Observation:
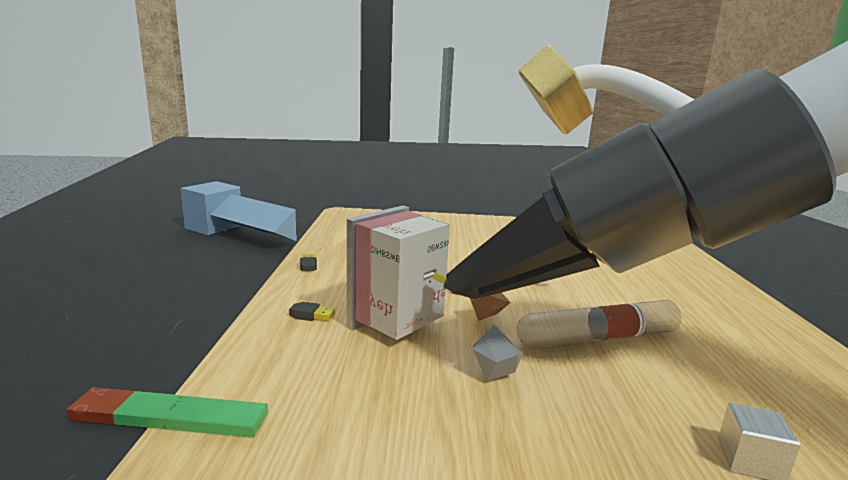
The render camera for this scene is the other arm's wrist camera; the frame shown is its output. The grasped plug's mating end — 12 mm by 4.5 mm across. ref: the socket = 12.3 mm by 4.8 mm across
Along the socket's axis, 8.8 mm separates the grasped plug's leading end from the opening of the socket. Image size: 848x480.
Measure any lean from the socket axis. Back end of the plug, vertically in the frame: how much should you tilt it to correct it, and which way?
4°, up

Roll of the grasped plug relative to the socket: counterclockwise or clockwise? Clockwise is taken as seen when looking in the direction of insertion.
clockwise

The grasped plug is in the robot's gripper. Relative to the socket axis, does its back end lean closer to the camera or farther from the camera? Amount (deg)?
6° closer

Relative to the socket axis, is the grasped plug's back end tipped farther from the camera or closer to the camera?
closer

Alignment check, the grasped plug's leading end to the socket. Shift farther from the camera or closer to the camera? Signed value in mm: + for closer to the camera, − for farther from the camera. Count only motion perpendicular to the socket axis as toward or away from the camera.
-2

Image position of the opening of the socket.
(430, 274)

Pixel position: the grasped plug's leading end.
(438, 277)

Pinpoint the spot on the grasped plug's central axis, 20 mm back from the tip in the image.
(460, 287)

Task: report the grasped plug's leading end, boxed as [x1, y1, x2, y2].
[431, 272, 446, 282]

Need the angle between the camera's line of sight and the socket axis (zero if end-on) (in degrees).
54

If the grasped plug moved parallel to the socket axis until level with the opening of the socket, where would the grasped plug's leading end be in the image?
(428, 273)

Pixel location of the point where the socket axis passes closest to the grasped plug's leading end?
(440, 278)

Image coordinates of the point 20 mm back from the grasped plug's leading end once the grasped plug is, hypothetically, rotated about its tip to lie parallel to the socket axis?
(463, 286)
